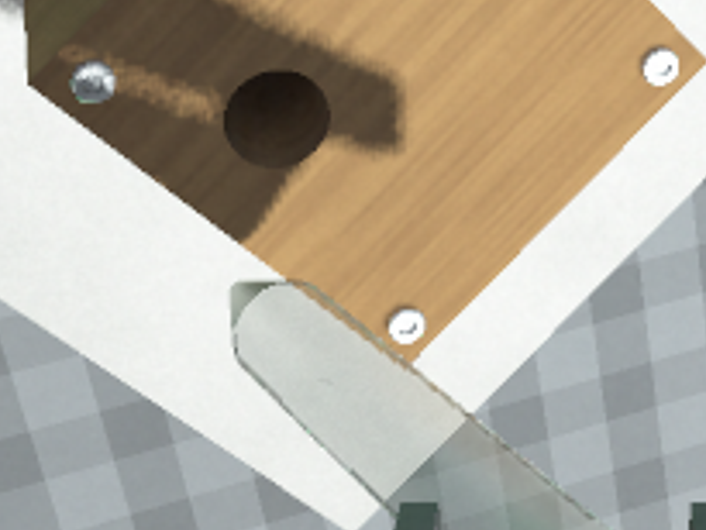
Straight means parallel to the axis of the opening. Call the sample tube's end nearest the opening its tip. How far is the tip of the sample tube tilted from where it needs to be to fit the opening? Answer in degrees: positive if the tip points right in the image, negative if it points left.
-17°
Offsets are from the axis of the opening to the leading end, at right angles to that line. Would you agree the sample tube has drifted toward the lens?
No
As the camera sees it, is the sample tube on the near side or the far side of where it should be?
the far side
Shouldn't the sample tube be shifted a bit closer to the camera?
Yes
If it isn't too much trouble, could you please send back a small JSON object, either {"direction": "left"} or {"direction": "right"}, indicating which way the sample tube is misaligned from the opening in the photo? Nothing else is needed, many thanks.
{"direction": "left"}
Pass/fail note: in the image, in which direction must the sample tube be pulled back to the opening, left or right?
Right
